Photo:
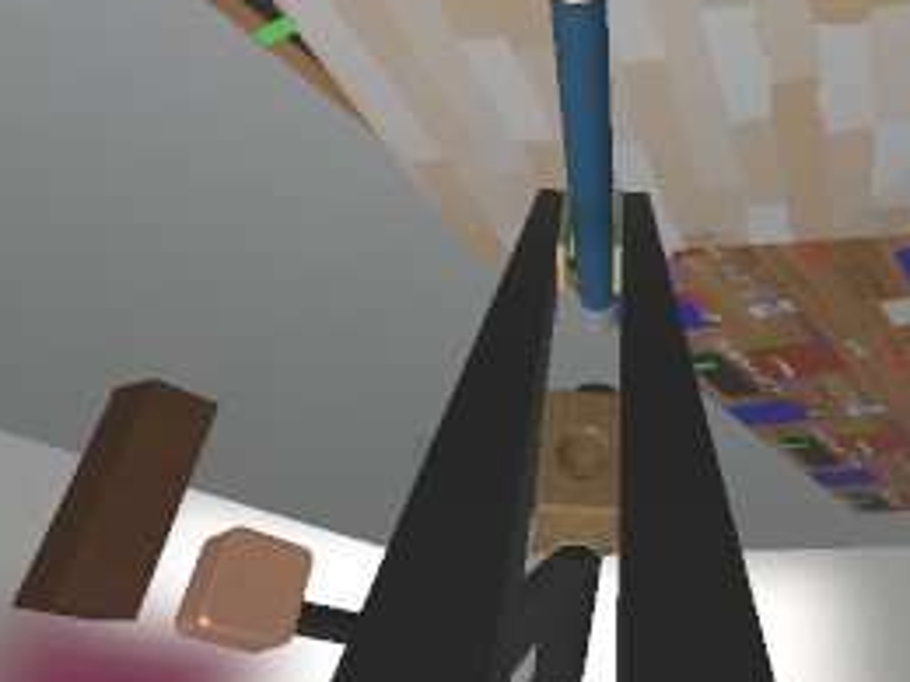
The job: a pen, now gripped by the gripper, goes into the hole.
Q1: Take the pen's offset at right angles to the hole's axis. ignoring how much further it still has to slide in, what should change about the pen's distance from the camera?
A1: make it closer

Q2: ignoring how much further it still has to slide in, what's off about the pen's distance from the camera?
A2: it's too far

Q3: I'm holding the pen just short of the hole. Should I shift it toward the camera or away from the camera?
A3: I should shift it toward the camera.

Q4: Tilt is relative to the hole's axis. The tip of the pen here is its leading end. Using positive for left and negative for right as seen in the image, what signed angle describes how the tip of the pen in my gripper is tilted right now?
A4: -7°

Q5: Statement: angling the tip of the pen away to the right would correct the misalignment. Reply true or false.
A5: false

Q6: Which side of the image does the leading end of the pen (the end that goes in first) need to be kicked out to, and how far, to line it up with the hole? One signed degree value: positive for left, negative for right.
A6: 7°
